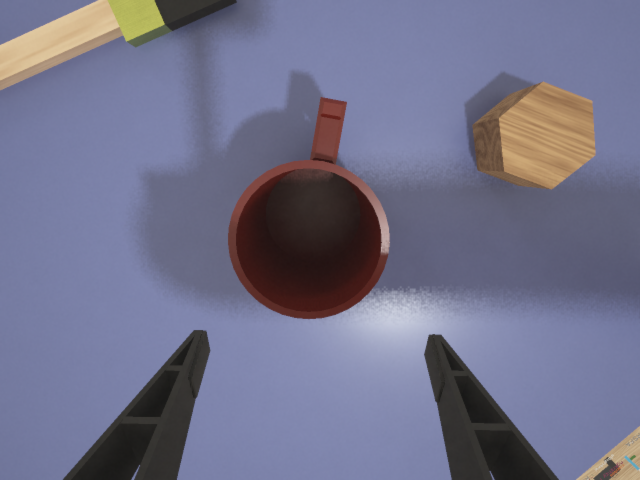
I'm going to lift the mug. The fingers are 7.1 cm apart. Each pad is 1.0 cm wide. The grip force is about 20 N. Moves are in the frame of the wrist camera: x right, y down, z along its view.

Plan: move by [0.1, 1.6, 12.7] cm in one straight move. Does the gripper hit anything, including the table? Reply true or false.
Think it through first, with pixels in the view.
Path of the gripper's tip: [317, 342] to [320, 317]
Height above the table: 15.6 cm to 3.4 cm
Nothing is in the way.
Answer: false
